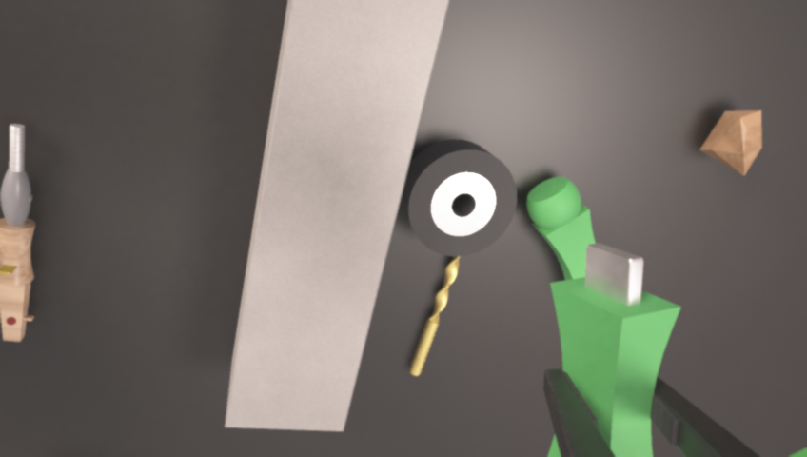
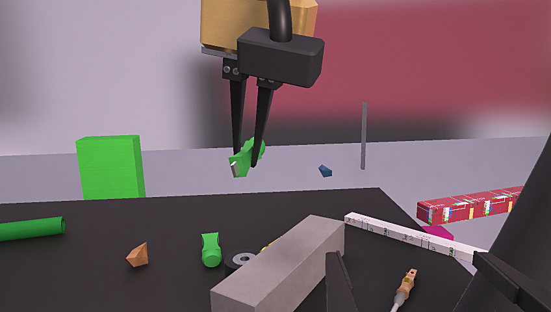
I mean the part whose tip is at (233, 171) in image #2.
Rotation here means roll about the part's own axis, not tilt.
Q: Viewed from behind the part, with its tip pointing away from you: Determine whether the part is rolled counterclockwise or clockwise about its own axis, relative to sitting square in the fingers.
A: clockwise
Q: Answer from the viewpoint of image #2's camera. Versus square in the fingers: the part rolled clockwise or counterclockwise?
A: counterclockwise
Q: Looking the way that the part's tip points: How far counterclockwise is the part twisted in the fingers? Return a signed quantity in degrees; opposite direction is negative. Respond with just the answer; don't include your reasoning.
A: -21
